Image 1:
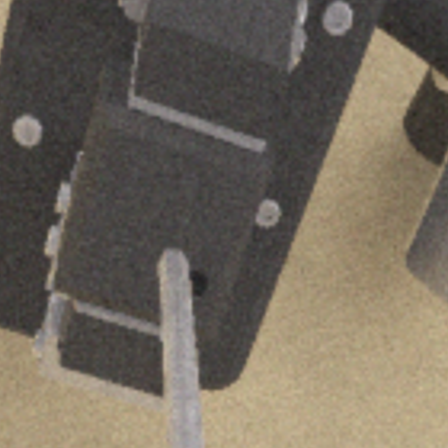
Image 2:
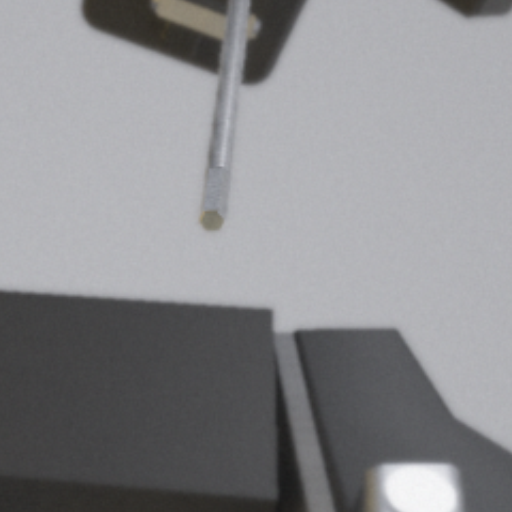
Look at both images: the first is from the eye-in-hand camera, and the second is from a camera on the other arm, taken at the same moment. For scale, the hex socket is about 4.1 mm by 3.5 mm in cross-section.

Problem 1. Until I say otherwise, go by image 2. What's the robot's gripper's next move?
Roll the held hex driver 19 deg clockwise, as seen from its rear end. Move the held hex driver 14 mm left and 6 mm closer to the camera. Then push it straight in.
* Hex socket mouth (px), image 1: (196, 283)
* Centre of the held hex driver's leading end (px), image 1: (173, 262)
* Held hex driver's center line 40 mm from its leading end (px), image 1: (183, 406)
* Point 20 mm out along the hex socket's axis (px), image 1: (197, 342)
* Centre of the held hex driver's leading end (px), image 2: (212, 221)
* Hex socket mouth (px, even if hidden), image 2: (67, 326)
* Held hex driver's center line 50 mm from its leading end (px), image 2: (233, 44)
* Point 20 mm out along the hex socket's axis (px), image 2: (94, 210)
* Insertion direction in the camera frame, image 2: [-0.12, 0.67, -0.73]
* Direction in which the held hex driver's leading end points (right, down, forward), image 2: [-0.15, 0.68, -0.71]
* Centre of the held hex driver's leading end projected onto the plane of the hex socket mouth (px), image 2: (200, 394)
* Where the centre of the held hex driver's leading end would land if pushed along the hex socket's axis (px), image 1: (173, 176)
